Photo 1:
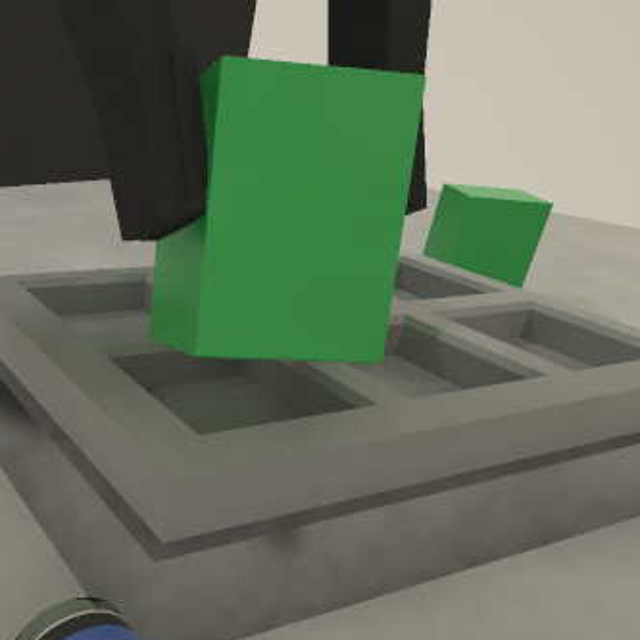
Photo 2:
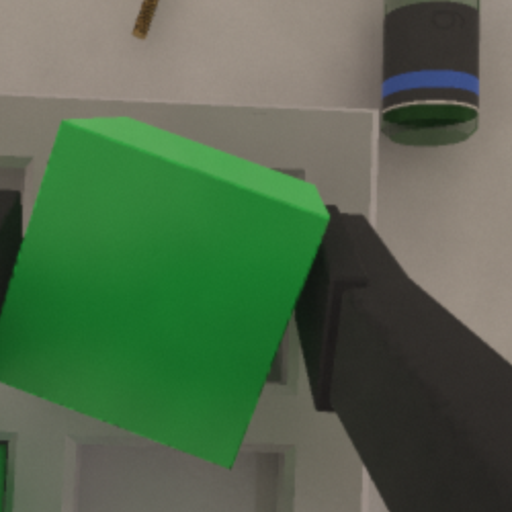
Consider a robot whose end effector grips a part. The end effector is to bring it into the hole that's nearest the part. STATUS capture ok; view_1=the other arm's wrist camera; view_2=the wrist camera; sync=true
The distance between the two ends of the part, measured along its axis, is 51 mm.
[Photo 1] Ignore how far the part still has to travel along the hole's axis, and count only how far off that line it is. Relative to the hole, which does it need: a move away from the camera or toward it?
away
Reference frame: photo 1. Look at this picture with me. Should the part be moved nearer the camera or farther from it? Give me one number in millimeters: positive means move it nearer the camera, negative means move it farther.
-4.2 mm
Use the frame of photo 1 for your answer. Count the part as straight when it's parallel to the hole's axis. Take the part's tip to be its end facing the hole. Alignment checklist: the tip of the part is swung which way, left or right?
right
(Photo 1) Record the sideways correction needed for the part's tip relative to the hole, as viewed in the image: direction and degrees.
Left, 5°
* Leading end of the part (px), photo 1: [254, 350]
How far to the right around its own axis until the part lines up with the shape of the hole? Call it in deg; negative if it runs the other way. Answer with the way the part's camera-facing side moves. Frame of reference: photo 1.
18
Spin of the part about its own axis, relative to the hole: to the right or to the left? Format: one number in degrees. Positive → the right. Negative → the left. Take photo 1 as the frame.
-18
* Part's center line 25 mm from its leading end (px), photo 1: [267, 229]
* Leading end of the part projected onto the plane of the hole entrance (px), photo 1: [247, 384]
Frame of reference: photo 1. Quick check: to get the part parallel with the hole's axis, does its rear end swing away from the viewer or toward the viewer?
Toward
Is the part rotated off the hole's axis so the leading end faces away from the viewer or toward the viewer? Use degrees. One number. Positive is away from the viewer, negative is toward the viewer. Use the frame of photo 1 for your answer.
-15
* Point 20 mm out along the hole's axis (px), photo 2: [189, 269]
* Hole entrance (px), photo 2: [188, 276]
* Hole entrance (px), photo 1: [229, 374]
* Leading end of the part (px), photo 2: [187, 243]
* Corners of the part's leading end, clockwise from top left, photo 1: [148, 338], [299, 344], [381, 363], [194, 357]
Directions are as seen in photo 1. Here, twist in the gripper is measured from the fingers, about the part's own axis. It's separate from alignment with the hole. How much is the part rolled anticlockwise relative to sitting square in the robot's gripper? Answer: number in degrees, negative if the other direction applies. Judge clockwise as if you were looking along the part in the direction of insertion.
-17
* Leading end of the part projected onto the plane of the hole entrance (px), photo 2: [186, 247]
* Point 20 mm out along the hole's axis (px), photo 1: [245, 289]
